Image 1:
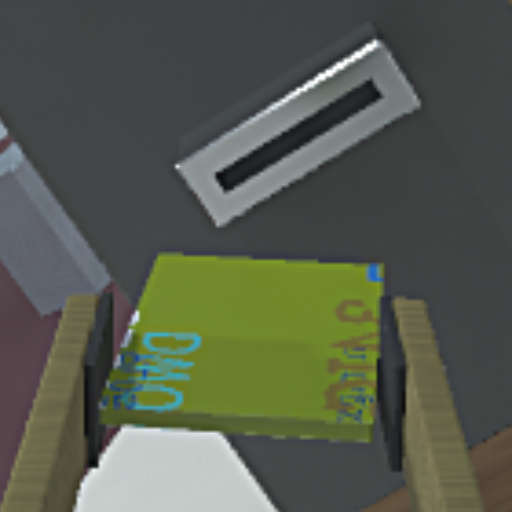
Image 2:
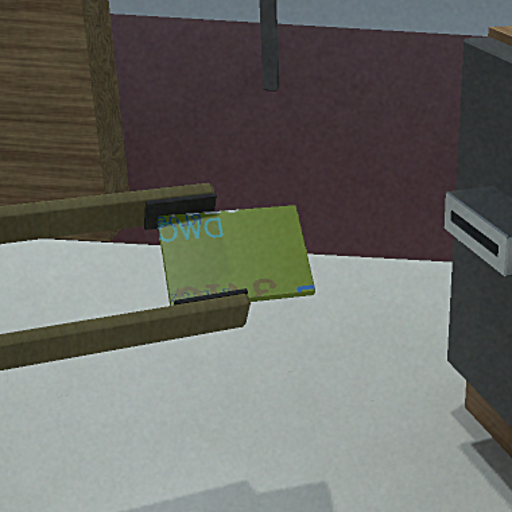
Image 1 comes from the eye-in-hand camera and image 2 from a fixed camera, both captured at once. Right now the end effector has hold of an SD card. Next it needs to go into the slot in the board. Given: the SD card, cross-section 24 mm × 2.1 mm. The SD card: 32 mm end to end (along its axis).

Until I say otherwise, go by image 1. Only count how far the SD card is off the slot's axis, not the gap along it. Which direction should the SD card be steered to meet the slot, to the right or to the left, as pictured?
It should be steered to the right.
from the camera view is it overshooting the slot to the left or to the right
to the left
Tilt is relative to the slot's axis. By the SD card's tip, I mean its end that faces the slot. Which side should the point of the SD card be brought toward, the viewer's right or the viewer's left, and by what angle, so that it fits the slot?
The viewer's left, 6°
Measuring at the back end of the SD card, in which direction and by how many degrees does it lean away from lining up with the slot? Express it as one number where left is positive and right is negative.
+6°
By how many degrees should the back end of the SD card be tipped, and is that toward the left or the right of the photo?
6°, toward the right.
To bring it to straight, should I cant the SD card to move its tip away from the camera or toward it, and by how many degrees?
Tip away from the camera, 4°
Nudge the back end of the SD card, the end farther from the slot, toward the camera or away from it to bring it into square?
Toward the camera
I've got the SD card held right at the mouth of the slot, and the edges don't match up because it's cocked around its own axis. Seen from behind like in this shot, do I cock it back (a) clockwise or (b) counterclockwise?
b
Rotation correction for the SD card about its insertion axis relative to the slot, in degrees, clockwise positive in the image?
-33
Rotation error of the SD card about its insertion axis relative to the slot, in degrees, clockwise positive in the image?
+33
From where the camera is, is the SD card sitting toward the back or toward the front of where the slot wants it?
back
